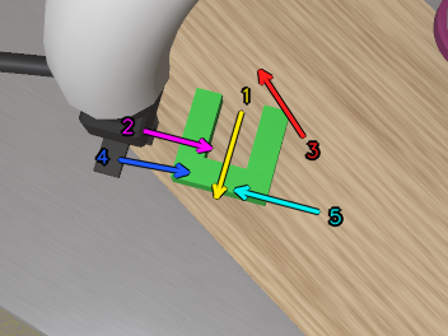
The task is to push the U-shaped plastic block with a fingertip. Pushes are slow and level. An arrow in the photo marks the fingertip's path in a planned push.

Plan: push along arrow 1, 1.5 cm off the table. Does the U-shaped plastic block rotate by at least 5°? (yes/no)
no
